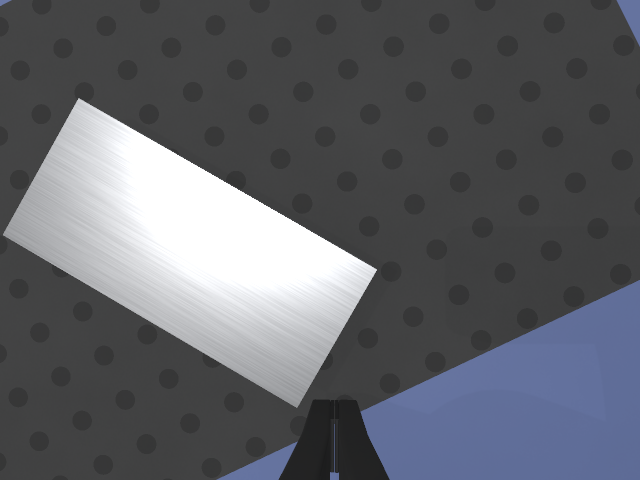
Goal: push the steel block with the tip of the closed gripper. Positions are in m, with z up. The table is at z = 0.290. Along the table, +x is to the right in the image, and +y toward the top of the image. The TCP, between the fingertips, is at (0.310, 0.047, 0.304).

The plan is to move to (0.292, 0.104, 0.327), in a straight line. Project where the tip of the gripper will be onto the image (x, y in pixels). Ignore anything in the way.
(278, 275)

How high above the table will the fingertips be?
0.037 m

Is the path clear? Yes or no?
No

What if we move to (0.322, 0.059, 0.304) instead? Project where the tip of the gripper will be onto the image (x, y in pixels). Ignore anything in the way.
(367, 392)

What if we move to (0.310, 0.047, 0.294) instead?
(334, 412)

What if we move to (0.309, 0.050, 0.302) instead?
(333, 414)
